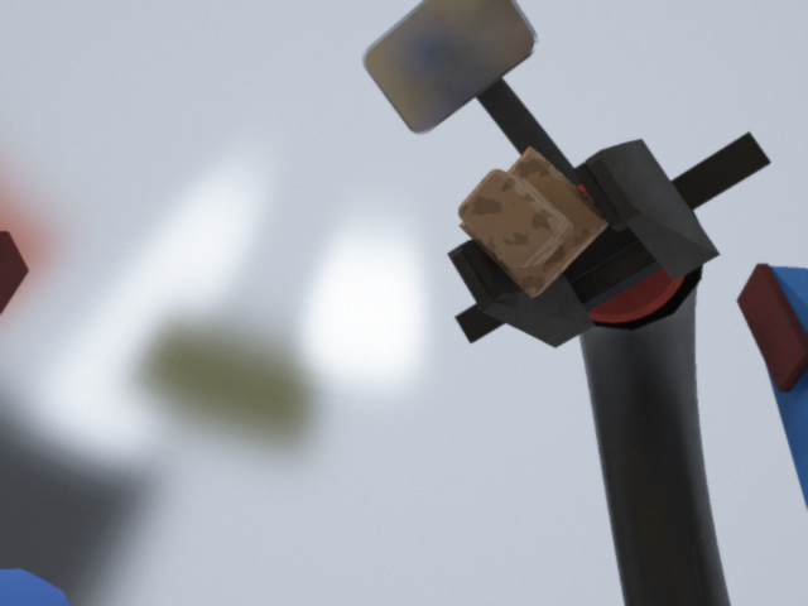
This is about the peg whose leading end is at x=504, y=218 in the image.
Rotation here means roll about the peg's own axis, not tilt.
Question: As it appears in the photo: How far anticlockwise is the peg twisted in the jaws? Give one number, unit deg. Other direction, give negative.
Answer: 13.7
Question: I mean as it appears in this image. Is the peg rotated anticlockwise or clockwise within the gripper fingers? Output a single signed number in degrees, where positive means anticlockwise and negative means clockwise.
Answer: 13.7
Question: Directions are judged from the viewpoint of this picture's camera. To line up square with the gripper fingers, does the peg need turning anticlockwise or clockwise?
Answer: clockwise
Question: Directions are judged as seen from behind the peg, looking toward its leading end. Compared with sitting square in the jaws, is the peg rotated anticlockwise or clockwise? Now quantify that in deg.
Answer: 13.7° clockwise
